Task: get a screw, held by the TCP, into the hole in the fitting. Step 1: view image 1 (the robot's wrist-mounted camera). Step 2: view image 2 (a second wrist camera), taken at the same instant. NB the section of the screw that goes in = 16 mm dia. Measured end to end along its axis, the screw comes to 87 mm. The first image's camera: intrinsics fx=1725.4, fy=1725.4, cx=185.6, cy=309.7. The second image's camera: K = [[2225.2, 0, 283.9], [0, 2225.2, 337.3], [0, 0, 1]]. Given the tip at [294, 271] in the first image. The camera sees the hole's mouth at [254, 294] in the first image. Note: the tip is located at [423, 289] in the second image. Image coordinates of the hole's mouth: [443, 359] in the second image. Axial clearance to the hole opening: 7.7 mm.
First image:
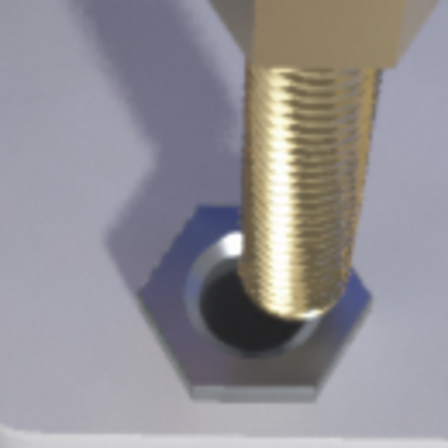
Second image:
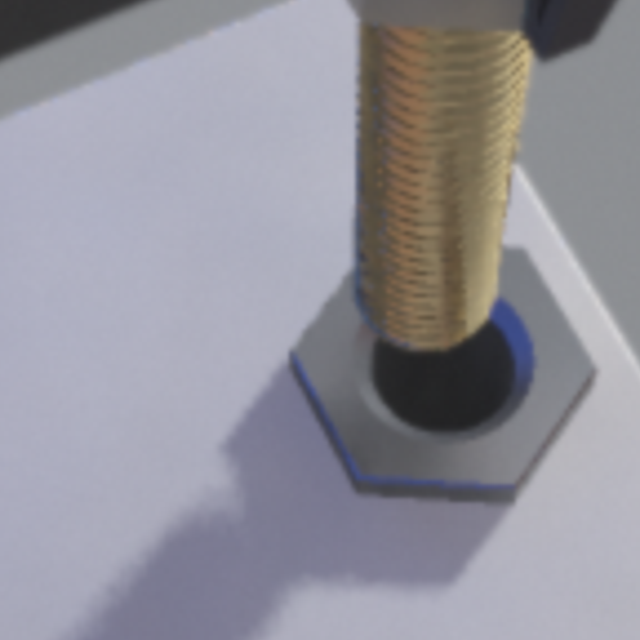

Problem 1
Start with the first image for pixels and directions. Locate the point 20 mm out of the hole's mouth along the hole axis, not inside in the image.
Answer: [257, 230]
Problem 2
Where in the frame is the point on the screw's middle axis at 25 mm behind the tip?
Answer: [302, 184]
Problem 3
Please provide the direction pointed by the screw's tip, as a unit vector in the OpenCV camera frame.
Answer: [0.02, 0.43, 0.90]
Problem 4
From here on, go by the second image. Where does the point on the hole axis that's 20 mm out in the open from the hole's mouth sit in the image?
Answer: [452, 279]
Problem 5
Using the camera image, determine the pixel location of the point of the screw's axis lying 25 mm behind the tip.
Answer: [433, 178]
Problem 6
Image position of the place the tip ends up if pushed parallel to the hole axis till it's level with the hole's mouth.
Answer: [420, 319]
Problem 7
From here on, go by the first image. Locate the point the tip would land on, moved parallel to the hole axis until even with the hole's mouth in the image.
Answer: [292, 294]
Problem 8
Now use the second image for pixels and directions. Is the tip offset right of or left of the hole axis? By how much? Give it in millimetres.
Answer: 3.1 mm left
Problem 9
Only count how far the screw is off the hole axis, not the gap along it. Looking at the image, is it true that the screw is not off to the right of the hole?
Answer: Yes
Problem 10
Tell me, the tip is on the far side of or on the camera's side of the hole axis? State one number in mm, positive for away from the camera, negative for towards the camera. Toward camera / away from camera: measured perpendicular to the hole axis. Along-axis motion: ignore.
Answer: 4.6
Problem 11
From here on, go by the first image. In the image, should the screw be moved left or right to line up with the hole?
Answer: Left
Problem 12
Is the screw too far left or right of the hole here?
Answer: right
